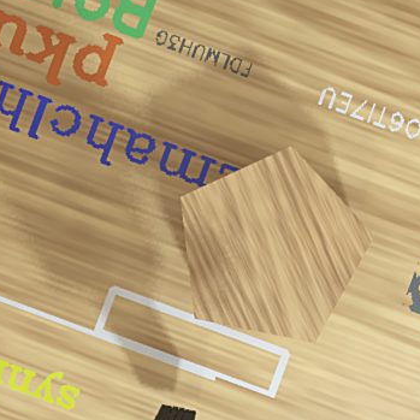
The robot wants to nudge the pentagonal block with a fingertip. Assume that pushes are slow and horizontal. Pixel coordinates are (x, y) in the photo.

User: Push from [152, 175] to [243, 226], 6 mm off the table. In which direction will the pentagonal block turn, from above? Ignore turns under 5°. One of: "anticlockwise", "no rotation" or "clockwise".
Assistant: no rotation
